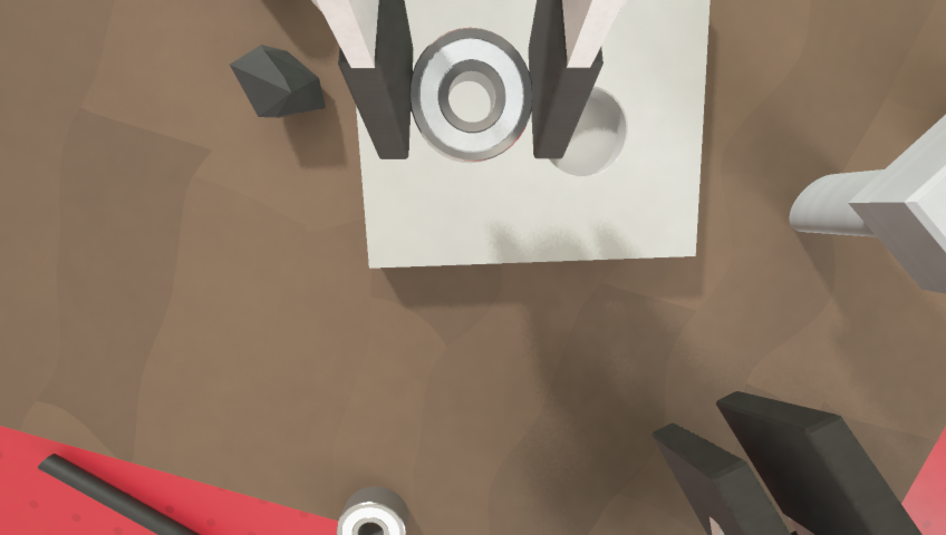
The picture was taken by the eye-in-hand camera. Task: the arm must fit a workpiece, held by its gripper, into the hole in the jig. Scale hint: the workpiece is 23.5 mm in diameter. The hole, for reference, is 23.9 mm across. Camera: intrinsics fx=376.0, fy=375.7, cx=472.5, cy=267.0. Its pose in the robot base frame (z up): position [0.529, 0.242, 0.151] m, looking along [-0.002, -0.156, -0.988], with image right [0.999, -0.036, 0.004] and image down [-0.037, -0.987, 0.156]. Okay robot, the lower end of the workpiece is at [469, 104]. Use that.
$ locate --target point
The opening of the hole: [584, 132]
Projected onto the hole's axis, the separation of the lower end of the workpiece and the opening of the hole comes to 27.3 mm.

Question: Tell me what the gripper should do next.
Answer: Tilt the workpiece's tail end 4.7 degrees left and 4.7 degrees up in the image, pivoting on its leading end. Shift the workpiece 31.9 mm right. Then guide it straight in.
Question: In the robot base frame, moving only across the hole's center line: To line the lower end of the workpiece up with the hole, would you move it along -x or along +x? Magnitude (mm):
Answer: +x, 31.9 mm
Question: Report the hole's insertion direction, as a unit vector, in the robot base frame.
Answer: [0.00, 0.00, -1.00]
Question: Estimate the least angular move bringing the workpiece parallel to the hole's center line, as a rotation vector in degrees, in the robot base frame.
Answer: [-5, -5, 0]
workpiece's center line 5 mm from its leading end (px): [471, 99]
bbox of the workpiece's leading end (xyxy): [412, 42, 524, 162]
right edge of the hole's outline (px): [626, 132]
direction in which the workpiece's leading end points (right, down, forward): [-0.09, -0.23, 0.97]
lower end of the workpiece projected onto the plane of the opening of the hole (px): [469, 131]
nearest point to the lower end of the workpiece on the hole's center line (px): [623, 105]
